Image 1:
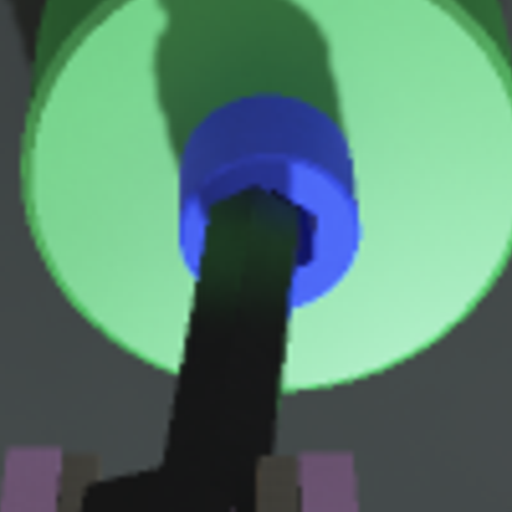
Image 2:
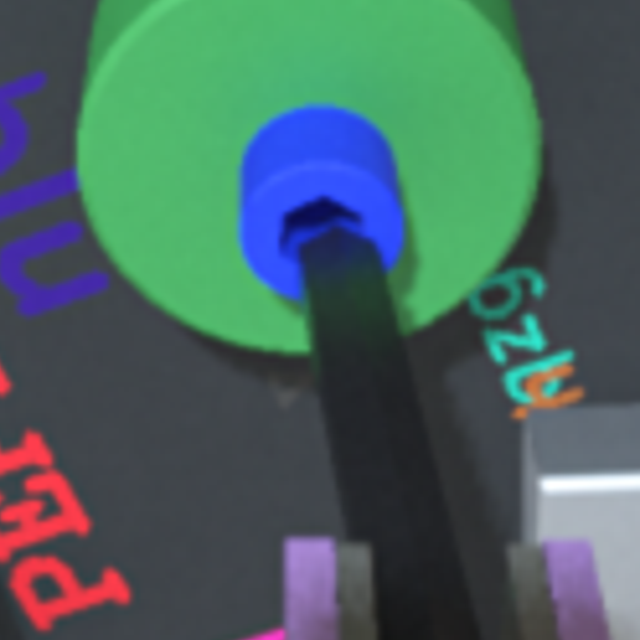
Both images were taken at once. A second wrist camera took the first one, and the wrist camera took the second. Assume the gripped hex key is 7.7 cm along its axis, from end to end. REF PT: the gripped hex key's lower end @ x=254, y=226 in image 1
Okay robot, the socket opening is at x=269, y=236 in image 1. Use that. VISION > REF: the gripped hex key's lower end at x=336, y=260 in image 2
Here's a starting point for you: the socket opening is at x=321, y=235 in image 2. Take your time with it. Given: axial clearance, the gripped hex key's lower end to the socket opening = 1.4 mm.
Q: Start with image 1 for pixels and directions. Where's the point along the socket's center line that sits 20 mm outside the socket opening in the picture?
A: x=275, y=376
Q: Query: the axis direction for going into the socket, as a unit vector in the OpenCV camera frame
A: [0.00, -0.48, 0.88]
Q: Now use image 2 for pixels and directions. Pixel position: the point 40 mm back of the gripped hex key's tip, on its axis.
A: x=406, y=565
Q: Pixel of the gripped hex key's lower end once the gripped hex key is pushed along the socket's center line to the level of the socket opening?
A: x=335, y=251
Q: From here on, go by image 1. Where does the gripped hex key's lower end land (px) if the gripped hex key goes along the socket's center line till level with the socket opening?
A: x=254, y=217
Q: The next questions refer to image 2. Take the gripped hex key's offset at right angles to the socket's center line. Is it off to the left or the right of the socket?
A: right
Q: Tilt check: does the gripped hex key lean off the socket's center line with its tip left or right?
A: left
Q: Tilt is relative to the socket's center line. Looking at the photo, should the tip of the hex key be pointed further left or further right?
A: It should be pointed further right.
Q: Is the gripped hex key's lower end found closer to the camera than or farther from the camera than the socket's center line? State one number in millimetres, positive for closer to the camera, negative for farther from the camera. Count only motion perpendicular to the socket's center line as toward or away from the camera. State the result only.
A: -2
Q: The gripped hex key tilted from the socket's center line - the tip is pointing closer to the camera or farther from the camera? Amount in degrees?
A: 0°
